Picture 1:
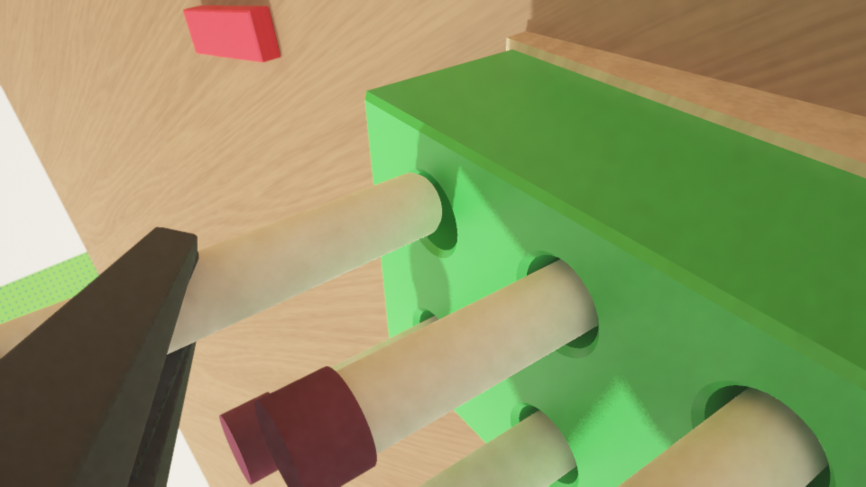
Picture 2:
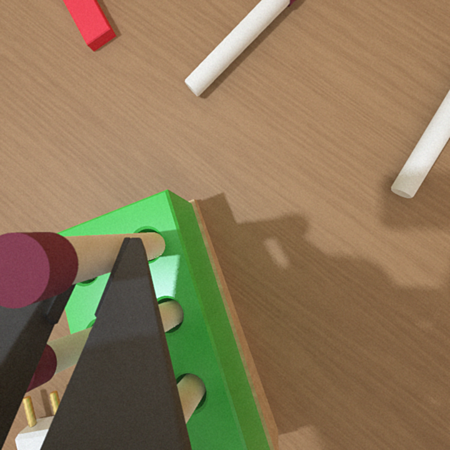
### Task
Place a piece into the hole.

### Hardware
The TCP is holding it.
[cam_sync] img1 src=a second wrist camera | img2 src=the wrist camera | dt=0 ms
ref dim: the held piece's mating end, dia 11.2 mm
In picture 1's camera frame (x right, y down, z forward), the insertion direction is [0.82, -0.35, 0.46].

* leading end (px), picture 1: (421, 202)
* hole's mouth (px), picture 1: (429, 213)
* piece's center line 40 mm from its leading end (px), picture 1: (203, 292)
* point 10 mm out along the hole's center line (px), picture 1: (381, 233)
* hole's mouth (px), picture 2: (146, 244)
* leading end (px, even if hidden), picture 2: (153, 245)
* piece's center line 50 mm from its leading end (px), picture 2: (94, 255)
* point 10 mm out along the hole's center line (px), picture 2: (135, 243)
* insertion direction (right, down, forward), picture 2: [0.20, 0.11, 0.97]
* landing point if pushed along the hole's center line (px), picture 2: (155, 245)
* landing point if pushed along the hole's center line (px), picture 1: (433, 197)
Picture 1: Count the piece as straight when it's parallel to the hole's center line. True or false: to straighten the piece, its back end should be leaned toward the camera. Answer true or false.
false
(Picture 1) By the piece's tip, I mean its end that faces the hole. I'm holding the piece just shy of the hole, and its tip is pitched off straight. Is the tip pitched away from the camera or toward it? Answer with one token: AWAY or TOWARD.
AWAY
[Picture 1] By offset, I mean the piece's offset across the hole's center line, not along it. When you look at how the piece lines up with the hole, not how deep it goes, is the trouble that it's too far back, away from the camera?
No
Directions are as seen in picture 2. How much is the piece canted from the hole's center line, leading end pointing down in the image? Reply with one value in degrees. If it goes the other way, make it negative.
-5
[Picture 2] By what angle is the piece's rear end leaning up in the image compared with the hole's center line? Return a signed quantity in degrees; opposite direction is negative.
-5
